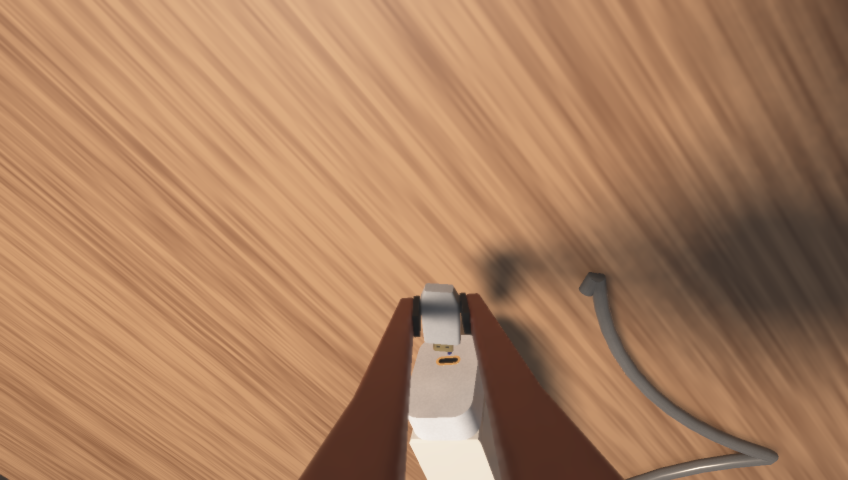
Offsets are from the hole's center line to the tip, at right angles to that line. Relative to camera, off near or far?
Near
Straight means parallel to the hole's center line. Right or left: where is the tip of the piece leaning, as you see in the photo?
left
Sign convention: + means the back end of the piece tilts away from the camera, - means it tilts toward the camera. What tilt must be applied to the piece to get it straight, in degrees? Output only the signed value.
+14
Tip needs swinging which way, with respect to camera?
Toward the camera.
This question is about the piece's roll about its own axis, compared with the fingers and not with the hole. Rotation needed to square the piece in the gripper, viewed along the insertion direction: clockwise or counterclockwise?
Counterclockwise
